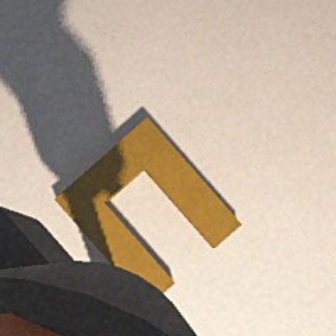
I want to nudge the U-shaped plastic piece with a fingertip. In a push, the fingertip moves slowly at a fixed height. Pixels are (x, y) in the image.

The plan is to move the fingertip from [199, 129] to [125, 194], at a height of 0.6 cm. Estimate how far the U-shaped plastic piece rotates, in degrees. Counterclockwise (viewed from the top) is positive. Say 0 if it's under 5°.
12
